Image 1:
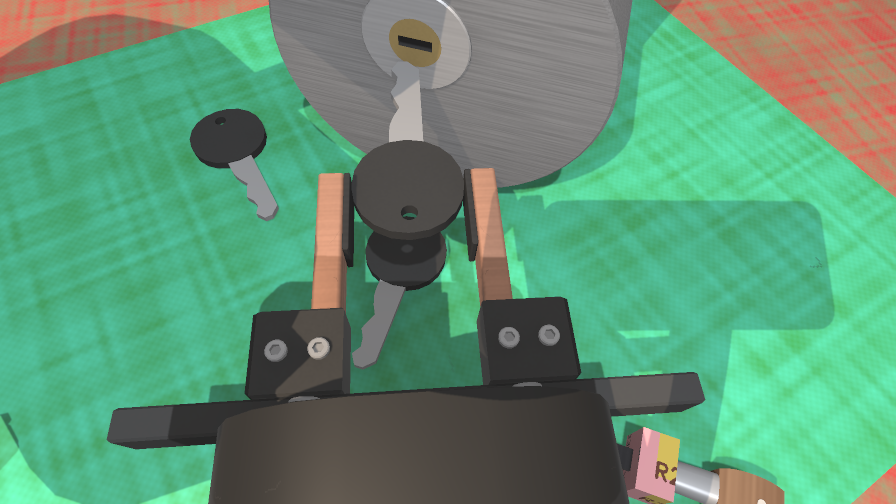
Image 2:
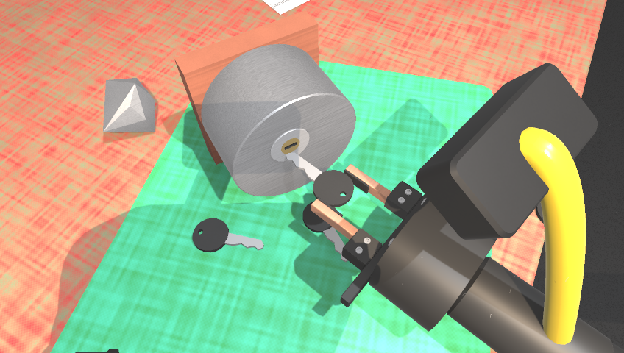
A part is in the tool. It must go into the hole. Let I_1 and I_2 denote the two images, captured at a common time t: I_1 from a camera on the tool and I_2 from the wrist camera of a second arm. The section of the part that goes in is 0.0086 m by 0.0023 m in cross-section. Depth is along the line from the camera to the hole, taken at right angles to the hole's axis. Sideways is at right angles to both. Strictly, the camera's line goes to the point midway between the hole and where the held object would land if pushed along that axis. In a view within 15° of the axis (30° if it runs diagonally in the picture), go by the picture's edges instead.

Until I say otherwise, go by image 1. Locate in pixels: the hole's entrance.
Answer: x=415, y=43

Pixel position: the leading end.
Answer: x=402, y=64

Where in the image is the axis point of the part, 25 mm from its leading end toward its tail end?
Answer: x=405, y=134

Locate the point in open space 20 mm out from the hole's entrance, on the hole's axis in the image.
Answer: x=391, y=94

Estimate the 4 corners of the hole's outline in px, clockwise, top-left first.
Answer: x=398, y=35, x=432, y=42, x=431, y=52, x=398, y=45

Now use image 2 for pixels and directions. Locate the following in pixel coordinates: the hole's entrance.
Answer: x=290, y=146

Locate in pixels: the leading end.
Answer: x=287, y=155

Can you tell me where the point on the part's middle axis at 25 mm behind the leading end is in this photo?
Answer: x=314, y=174

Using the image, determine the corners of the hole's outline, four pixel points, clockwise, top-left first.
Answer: x=284, y=147, x=296, y=141, x=296, y=144, x=284, y=150

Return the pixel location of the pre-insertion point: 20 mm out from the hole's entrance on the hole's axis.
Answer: x=304, y=166

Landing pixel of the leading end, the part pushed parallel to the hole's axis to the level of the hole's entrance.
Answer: x=286, y=154

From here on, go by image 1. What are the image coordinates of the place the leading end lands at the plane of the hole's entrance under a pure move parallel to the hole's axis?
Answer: x=403, y=63

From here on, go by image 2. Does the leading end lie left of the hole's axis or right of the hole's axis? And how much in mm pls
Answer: 5 mm left

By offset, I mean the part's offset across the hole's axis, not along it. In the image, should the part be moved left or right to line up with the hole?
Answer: Right

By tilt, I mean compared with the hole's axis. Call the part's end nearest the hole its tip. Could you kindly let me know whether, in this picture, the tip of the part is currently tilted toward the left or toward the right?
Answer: The tip is tilted toward the left.

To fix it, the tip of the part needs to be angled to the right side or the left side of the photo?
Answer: It needs to be angled to the right side.

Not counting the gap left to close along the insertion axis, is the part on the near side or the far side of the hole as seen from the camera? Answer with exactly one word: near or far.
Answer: far

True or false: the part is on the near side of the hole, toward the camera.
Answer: False

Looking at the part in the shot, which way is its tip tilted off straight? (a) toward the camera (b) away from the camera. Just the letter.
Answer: a

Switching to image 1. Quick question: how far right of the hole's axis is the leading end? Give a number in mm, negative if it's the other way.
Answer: -1

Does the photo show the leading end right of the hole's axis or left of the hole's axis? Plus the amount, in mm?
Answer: 1 mm left
